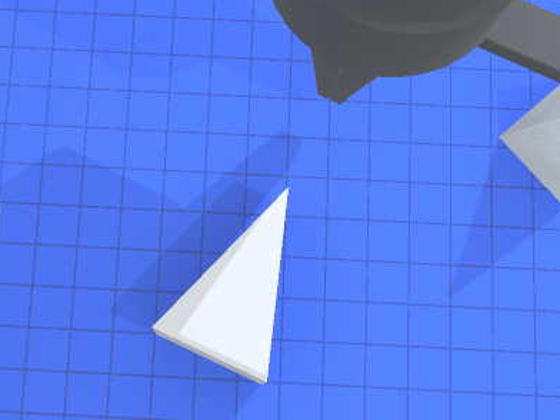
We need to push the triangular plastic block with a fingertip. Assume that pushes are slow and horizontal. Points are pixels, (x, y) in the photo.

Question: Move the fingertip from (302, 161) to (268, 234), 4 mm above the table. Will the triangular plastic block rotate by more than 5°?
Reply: No.
